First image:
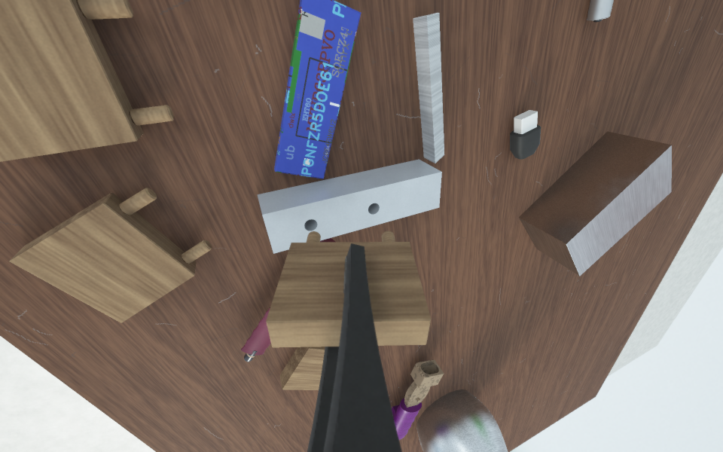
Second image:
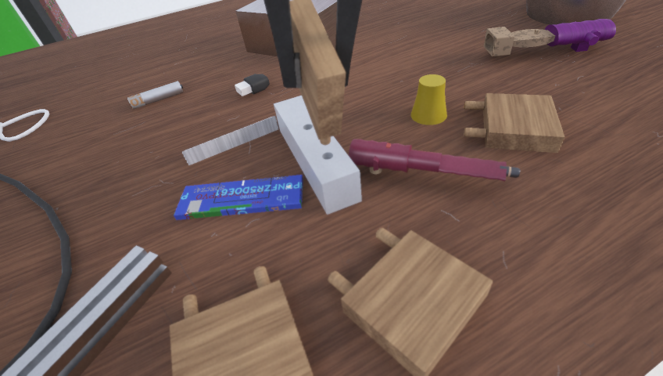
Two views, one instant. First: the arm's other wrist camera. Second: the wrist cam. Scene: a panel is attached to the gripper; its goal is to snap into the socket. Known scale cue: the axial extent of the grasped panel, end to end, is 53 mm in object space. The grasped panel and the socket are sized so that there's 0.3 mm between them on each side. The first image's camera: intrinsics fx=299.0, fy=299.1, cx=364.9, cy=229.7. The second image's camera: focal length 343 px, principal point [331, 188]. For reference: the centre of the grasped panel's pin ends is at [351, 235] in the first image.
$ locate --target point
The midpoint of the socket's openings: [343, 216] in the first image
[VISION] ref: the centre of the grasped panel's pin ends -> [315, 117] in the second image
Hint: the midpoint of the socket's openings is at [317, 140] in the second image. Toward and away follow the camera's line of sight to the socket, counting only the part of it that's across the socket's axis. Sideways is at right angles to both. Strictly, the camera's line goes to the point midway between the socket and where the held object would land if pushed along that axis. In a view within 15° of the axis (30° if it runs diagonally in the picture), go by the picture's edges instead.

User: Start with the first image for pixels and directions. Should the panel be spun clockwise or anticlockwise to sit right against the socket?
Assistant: anticlockwise
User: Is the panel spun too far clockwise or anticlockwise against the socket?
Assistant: clockwise
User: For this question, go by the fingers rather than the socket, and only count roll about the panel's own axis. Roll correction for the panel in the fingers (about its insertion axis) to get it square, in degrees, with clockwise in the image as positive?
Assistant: 16°
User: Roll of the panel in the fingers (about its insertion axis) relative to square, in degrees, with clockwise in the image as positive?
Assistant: -16°
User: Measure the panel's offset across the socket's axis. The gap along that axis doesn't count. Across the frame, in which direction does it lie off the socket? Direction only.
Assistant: left
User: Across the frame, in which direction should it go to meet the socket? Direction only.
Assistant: right
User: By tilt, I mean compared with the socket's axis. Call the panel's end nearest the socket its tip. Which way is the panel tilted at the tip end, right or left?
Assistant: Right
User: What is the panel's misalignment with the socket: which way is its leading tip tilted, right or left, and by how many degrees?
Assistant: Right, 18 degrees
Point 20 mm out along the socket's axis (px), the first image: [358, 237]
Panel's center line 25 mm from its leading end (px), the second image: [314, 84]
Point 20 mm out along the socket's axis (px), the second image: [312, 110]
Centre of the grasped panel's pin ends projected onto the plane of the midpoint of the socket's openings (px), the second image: [319, 141]
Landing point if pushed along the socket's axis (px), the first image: [339, 219]
